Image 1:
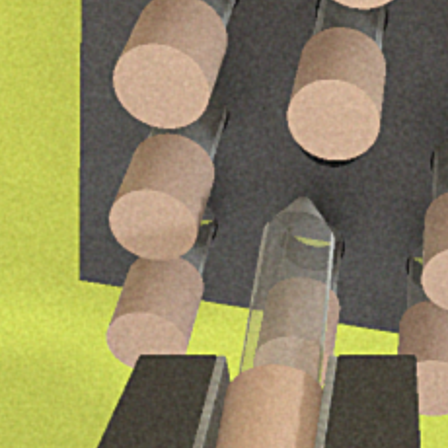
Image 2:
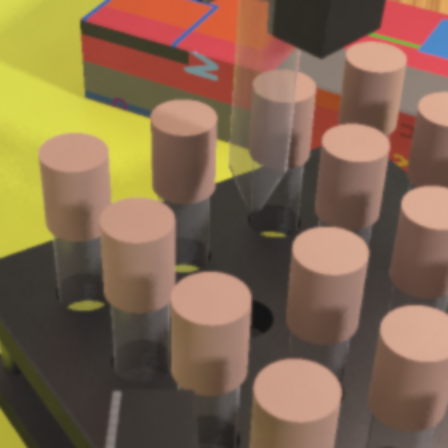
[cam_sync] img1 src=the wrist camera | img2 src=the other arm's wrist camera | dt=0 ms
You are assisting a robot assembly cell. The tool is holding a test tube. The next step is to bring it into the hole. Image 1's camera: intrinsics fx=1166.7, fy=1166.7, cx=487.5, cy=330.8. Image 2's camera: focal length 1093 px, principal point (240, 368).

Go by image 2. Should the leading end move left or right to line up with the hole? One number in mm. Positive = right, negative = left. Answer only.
-1
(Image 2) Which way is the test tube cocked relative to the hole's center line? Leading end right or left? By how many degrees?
Left, 1°
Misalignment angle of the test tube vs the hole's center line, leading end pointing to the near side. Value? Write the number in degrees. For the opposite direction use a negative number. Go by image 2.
-1
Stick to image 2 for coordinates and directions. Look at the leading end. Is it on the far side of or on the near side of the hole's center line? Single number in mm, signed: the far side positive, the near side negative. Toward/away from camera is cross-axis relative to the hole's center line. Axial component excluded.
3
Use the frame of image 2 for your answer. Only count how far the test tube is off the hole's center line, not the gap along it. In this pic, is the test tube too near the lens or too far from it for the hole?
Too far
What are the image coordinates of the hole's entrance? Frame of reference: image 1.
(331, 138)
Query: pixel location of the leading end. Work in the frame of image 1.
(303, 204)
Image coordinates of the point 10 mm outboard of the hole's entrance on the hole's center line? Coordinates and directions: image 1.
(325, 172)
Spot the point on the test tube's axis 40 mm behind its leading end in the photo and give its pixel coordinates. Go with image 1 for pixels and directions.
(277, 394)
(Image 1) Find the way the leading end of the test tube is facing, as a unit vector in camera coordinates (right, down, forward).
[-0.04, -0.65, 0.76]
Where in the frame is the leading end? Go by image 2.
(254, 207)
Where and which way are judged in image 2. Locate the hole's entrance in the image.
(244, 318)
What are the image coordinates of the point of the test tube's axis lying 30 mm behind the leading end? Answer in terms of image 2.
(267, 51)
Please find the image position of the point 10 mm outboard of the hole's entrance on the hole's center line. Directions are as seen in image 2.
(246, 276)
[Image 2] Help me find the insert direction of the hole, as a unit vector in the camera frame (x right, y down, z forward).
[-0.04, 0.71, 0.70]
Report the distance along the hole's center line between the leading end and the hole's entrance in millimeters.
23 mm
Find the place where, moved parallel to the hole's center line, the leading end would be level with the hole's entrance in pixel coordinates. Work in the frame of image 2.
(248, 306)
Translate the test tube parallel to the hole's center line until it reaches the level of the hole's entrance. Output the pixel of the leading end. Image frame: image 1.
(318, 122)
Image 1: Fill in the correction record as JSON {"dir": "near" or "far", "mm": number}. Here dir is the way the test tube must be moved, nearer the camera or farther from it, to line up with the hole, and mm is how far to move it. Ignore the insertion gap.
{"dir": "far", "mm": 2}
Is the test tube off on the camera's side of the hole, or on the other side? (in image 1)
the camera's side
